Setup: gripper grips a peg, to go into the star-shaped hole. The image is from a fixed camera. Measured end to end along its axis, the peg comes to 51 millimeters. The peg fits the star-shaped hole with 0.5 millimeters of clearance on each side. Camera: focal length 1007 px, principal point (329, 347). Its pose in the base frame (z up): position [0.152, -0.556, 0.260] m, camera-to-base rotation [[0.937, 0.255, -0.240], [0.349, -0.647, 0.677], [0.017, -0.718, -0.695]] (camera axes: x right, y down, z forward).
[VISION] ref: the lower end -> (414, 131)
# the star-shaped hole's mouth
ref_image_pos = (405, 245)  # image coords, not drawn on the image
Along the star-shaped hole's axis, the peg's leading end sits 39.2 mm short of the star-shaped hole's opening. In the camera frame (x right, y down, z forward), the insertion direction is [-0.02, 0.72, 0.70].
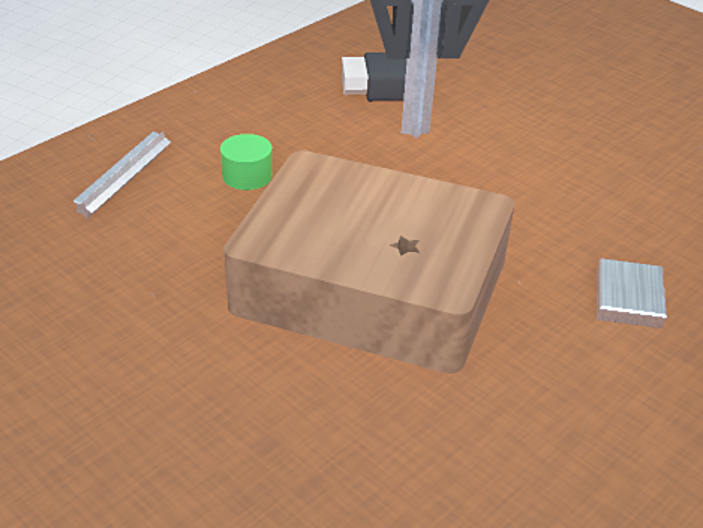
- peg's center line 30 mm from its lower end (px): (423, 32)
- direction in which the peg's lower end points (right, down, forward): [-0.02, 0.72, 0.69]
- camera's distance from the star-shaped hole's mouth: 31.5 cm
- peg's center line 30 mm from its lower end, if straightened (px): (423, 32)
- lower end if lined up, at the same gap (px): (415, 136)
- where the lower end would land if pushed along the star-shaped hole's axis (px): (405, 240)
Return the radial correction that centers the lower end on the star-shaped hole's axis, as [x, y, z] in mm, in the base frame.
[1.1, -2.7, 0.0]
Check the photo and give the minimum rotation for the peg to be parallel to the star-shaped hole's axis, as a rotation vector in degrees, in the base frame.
[0, 0, 0]
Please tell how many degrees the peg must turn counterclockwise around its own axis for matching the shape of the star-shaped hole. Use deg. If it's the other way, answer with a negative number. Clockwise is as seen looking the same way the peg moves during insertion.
-23
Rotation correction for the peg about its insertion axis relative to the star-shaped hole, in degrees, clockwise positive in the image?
+23
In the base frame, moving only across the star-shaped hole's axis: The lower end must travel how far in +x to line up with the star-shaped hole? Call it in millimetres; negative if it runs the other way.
1.1
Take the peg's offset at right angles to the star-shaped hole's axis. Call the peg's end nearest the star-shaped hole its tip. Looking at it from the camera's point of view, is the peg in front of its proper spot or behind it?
behind
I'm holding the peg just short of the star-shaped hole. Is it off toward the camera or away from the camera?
It's off away from the camera.
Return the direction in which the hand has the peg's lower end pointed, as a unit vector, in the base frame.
[0.00, -0.01, -1.00]
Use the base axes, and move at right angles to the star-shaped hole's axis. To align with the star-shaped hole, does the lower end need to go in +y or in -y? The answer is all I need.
-y
